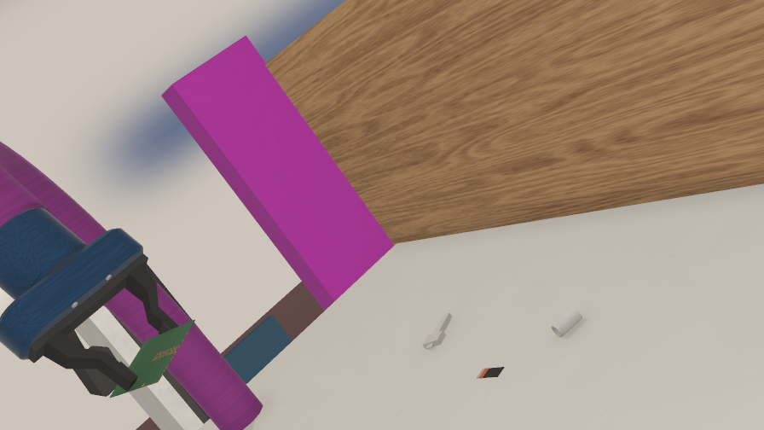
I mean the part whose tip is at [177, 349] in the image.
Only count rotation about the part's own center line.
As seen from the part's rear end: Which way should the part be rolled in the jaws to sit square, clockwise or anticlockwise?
anticlockwise

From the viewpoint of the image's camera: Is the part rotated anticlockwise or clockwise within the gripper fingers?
anticlockwise

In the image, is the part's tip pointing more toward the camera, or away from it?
toward

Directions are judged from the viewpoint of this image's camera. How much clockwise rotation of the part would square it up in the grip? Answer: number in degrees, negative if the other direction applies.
15
